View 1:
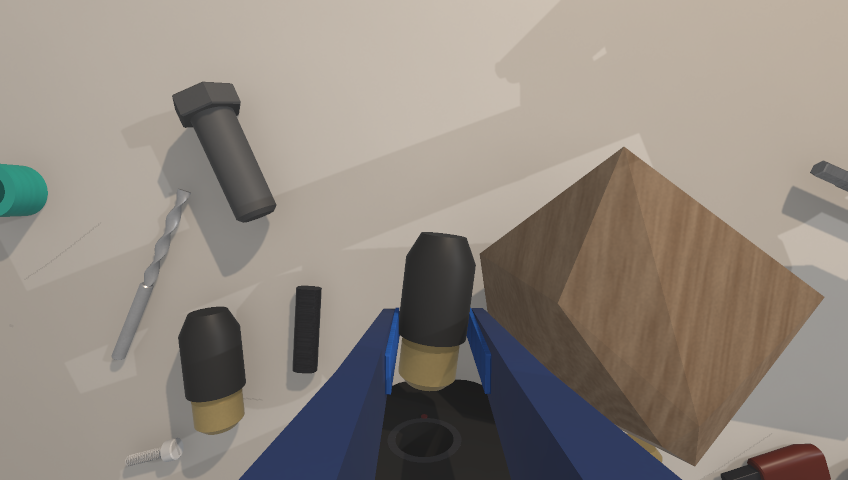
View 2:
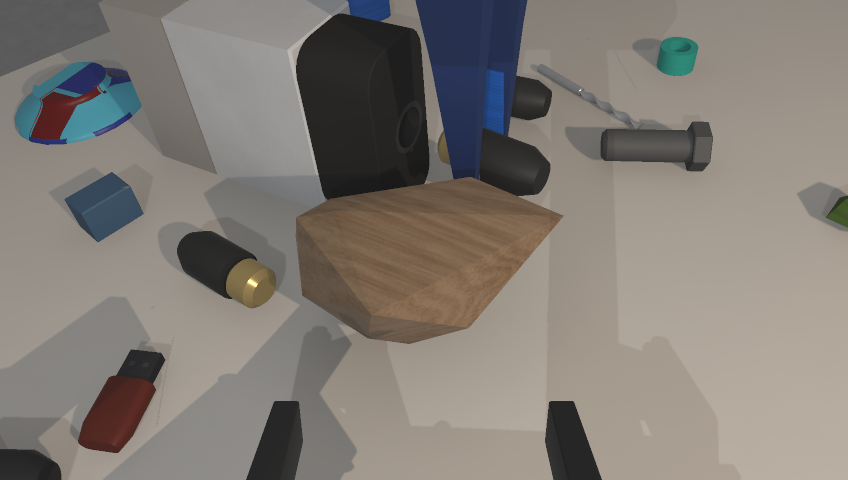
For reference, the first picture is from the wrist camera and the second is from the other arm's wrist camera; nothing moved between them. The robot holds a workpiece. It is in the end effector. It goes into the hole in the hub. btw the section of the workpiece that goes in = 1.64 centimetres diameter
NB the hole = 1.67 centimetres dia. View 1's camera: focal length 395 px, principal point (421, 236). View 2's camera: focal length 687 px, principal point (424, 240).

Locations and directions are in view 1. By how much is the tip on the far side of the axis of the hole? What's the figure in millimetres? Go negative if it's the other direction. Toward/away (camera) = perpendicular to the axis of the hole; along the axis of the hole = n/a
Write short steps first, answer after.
View 1: tip at (425, 381), hole at (424, 438)
View 2: tip at (445, 140), hole at (409, 127)
Let g be the gap along the axis, d the offset away from view 1's camera, and s the offset to the right in view 1
s ≈ 0.7 mm
In view 1 it looks 14.5 mm out along the axis: 0.84 g + 0.54 d = 14.5
In view 2 it looks 1.1 mm across the axis (down is positive): 0.76 d + 0.65 s = 1.1
Solving: g = 16.7 mm, d = 0.8 mm
Final answer: 0.8
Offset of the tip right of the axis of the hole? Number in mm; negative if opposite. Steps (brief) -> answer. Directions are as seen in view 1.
Tip at (425, 381), hole at (424, 438)
Gap along the axis ≈ 16.6 mm
Pushed straight in, it lands at (426, 436)
Its miss has a component of 2.3 px right
Scale that way ≈ 3.47 px/mm
Offset = 2.3 / 3.47 = 0.7 mm
Final answer: 0.7
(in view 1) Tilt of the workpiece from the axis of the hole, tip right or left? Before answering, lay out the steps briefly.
Tip at (425, 381)
30 mm back along its center line: (438, 278)
If it were straight, that would be at (424, 277)
The difference has a component of 14.3 px right
At about 3.59 px/mm, that's 14.3 / 3.59 = 4.0 mm
Its tail end leans asin(4.0 / 30) = 8° that way, so its tip points left
Final answer: Left
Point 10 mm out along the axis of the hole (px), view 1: (423, 405)
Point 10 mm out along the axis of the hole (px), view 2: (431, 133)
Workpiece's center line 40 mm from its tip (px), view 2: (536, 176)
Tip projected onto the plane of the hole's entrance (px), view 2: (408, 130)
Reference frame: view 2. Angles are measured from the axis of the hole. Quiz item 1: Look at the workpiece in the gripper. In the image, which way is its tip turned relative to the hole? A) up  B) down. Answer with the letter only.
A
